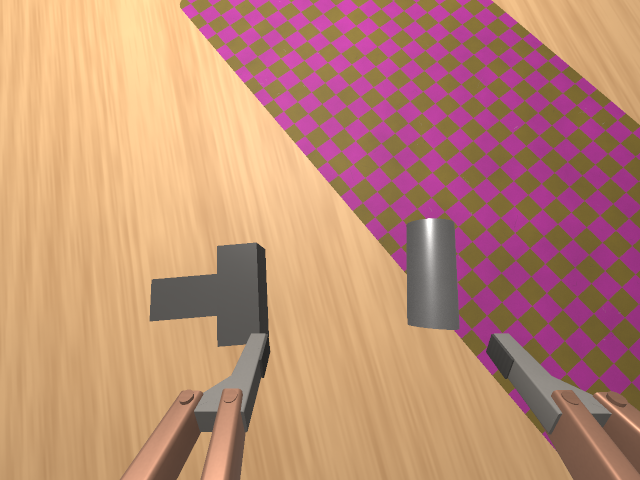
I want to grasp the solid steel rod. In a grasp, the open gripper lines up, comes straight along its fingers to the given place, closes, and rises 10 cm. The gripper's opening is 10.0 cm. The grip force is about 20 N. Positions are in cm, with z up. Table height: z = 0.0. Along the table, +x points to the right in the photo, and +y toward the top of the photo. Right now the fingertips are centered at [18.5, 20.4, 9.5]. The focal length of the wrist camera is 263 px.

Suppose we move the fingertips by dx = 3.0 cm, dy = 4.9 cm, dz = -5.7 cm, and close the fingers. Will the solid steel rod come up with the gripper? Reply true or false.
false

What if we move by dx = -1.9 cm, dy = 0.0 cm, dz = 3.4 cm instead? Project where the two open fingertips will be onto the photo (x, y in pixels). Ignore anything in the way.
[192, 360] and [491, 361]
